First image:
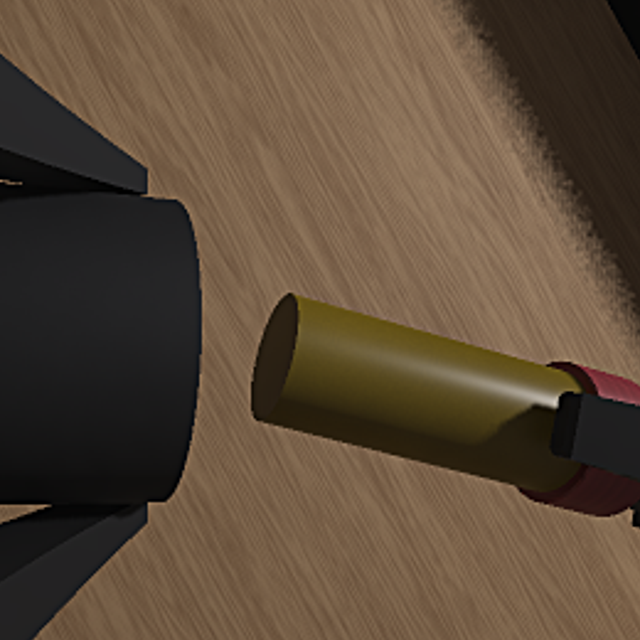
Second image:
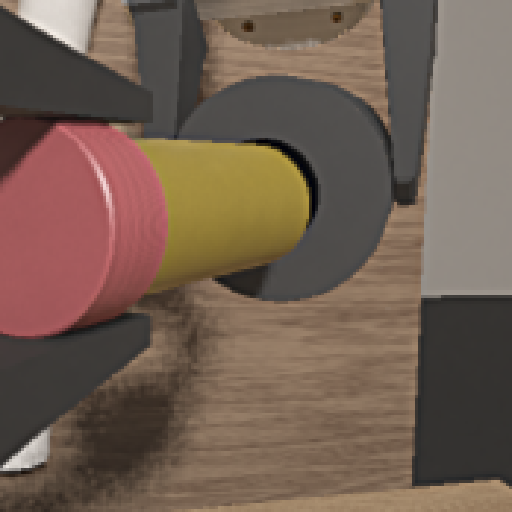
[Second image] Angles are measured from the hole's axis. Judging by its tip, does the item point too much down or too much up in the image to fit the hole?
down
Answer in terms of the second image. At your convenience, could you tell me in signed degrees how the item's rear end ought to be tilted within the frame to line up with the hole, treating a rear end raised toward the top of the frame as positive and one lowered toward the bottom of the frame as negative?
-4°
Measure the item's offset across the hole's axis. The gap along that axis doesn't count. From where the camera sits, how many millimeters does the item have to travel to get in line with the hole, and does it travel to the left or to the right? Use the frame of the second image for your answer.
2.5 mm, to the left
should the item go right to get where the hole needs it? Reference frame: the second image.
no
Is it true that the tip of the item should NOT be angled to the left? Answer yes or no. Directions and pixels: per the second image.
no
